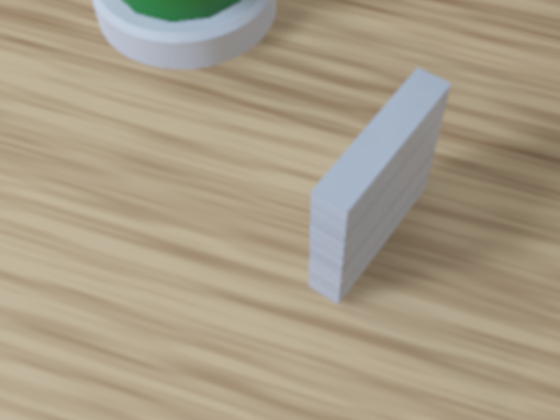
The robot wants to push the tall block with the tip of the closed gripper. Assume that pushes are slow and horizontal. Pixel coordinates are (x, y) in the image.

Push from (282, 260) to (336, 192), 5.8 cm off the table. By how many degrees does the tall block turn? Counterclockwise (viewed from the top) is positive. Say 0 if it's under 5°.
0
